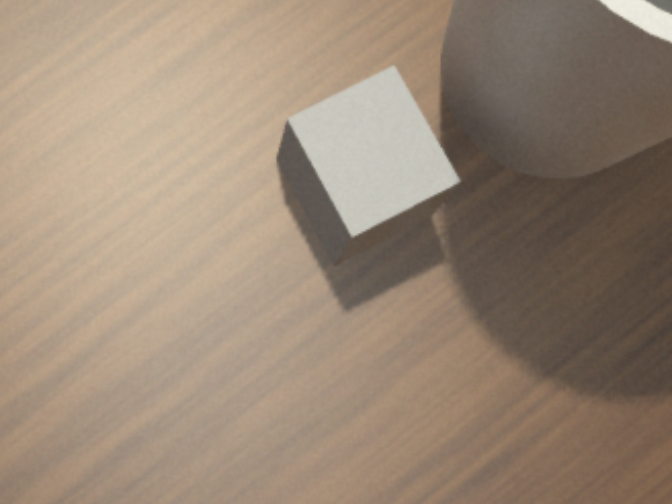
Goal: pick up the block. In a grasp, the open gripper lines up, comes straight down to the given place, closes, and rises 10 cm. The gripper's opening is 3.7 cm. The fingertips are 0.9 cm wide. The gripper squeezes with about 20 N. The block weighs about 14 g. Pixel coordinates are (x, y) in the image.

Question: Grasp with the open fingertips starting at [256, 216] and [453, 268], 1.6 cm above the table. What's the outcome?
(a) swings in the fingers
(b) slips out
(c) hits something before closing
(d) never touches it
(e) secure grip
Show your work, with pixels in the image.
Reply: Way in: clear.
The fingers overlap it by 1.5 cm from their tips.
They meet a corner or a slope.
That's too steep for friction to hold.
Answer: b
